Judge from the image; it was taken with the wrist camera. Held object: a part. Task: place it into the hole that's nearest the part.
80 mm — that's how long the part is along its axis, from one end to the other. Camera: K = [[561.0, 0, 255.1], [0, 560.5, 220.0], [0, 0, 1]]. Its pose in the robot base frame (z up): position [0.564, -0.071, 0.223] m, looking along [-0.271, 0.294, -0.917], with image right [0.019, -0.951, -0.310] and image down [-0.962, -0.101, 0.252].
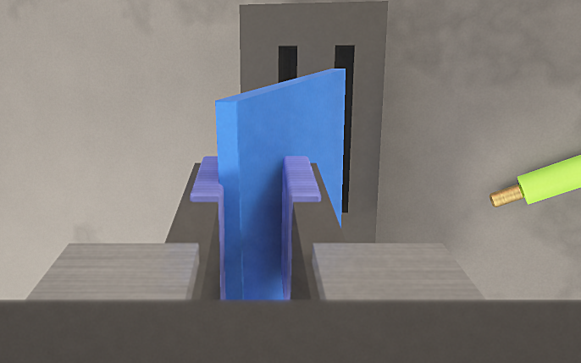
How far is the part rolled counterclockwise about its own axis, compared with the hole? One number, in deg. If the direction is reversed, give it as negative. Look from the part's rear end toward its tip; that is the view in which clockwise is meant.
0
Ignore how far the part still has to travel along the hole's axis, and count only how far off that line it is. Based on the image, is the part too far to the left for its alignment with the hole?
Yes
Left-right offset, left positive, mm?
0.9 mm
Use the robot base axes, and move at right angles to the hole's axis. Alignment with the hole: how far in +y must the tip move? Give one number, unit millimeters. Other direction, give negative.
-0.8
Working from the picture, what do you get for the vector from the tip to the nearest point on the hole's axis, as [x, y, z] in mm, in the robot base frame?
[6.0, -0.8, -0.1]
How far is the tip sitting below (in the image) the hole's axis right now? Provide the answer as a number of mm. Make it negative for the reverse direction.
+6.0
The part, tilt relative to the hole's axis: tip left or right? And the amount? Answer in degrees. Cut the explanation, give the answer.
11° right
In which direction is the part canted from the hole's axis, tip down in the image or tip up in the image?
up
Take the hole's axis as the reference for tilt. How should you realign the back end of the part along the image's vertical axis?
Tilt it up
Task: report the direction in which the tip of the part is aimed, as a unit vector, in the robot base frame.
[0.06, -0.06, -1.00]
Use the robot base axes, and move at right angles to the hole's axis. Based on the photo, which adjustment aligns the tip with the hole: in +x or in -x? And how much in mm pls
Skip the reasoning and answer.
6.0 mm +x
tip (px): (336, 156)
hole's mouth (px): (341, 132)
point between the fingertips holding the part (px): (255, 215)
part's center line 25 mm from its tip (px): (314, 175)
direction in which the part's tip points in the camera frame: [0.36, -0.31, 0.88]
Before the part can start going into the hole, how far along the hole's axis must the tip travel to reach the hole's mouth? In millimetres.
Can't tell exactly from nearly end-on: roughly 0 to 17 mm. A look from the side would help.
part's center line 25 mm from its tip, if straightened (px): (332, 170)
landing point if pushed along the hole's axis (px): (338, 150)
